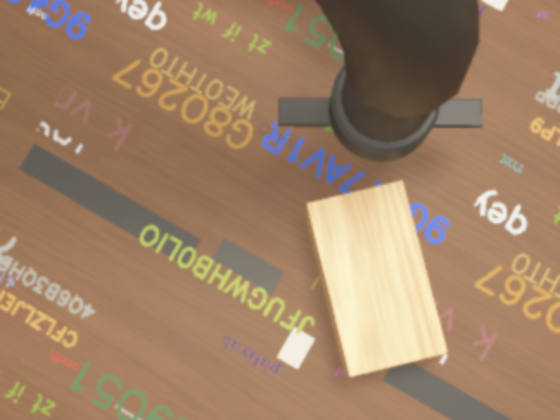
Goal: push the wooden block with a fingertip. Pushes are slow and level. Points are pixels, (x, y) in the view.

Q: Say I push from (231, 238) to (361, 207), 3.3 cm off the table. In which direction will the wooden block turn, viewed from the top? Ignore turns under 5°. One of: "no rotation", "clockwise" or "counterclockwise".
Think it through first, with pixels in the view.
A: In the view, it goes mostly right.
The center of mass is at (372, 279).
The push's line passes above the center of mass.
Pushing right, above the center of mass, turns it clockwise.
Answer: clockwise
